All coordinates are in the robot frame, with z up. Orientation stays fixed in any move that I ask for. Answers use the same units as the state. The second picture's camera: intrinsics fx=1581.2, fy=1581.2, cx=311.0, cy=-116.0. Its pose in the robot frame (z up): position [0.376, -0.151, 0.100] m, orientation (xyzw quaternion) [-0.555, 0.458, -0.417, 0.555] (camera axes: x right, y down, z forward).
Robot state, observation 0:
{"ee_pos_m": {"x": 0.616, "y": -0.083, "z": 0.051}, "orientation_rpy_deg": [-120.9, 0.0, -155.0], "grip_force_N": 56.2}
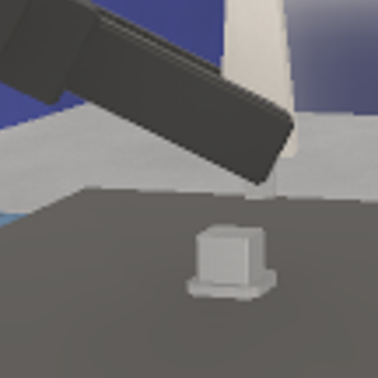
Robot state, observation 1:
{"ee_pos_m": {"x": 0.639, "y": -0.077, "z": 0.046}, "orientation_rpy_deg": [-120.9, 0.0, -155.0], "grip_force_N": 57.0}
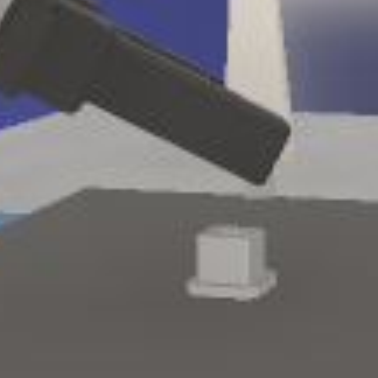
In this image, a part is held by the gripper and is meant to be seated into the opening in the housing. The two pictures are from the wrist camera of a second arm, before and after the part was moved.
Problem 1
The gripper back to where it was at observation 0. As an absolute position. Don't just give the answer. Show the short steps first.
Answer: Now at {"x": 0.639, "y": -0.077, "z": 0.046}
Move by {"x": -0.023, "y": -0.006, "z": 0.005}
x: 0.639 - 0.023 = 0.616
y: -0.077 - 0.006 = -0.083
z: 0.046 + 0.005 = 0.051
So: {"x": 0.616, "y": -0.083, "z": 0.051}
